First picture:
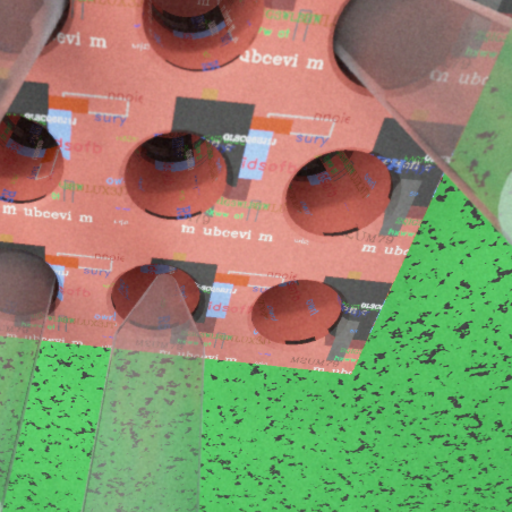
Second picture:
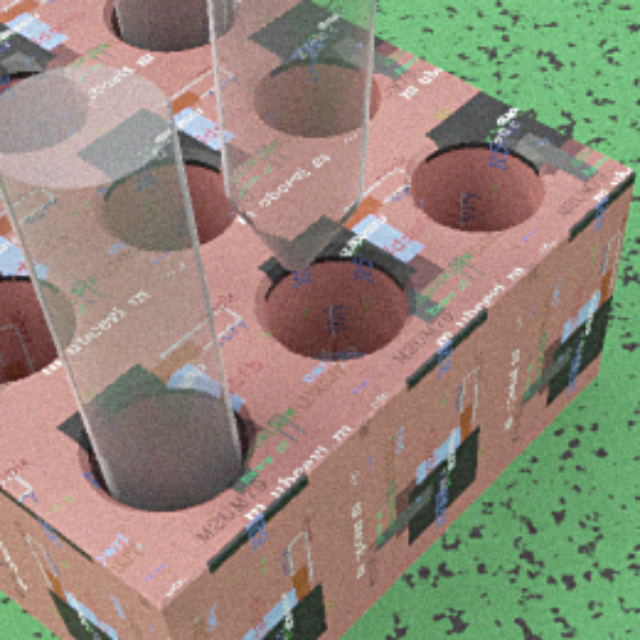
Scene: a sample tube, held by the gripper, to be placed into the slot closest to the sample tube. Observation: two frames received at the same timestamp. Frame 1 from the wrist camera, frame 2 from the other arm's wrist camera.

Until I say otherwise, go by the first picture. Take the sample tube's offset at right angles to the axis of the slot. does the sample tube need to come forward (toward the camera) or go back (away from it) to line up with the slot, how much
back, 11 mm

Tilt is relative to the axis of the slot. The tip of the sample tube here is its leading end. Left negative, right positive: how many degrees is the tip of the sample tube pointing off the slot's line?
6°

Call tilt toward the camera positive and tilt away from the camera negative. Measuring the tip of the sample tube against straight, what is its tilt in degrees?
+10°

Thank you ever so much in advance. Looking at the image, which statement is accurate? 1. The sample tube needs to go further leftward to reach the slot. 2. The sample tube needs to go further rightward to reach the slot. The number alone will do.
1

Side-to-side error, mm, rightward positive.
3 mm
